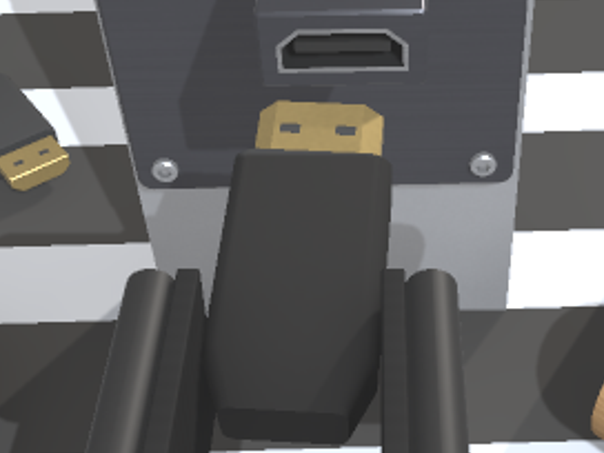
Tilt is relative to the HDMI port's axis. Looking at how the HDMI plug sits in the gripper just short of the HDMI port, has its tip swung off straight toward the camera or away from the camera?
Its tip has swung 8° toward the camera.
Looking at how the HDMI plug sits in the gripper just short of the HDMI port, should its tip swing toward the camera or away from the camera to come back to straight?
Its tip should swing 8° away from the camera.
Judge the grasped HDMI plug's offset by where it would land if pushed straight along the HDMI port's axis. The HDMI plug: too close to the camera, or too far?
Too far
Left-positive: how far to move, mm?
-2 mm
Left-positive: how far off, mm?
2 mm
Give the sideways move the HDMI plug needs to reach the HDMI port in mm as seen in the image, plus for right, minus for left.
+2 mm
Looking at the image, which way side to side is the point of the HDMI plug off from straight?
Right
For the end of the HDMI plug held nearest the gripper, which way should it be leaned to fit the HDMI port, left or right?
right
